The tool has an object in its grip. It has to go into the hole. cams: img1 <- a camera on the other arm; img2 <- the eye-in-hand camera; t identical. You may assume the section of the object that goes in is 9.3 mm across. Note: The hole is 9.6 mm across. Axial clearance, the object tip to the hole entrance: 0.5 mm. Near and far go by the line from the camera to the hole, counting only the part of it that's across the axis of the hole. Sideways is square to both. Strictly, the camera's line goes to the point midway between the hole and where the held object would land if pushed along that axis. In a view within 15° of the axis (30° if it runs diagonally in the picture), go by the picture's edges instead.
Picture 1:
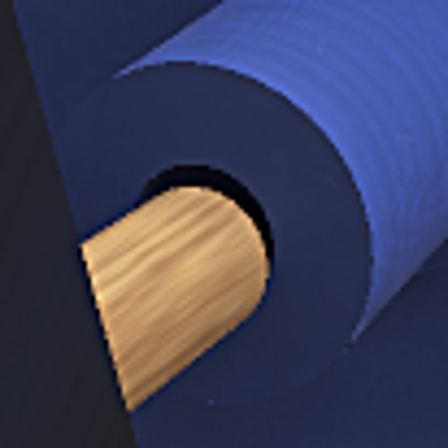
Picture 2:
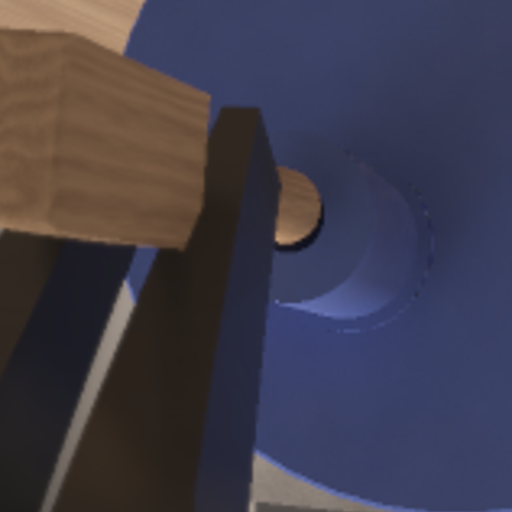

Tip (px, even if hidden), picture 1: (201, 257)
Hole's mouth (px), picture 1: (201, 238)
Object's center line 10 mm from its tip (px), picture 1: (131, 307)
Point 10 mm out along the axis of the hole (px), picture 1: (131, 299)
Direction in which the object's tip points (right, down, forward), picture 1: [0.47, -0.39, 0.79]
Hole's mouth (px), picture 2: (288, 215)
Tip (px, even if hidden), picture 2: (287, 206)
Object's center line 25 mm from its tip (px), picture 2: (214, 188)
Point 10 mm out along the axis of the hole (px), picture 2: (263, 203)
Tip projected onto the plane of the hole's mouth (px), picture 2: (288, 207)
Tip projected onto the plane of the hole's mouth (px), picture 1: (204, 254)

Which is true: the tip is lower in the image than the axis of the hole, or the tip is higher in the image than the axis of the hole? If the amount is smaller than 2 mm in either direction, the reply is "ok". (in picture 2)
ok

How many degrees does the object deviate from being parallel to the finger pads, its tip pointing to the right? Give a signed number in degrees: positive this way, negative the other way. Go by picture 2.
1

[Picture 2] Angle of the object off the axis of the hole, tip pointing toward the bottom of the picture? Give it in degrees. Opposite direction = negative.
-4

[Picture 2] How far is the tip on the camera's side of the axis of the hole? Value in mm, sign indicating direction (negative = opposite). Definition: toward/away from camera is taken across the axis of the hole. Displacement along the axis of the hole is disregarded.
-1

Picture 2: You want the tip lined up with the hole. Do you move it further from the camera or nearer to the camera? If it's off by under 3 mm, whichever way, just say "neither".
neither

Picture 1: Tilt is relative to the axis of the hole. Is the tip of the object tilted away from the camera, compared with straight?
Yes
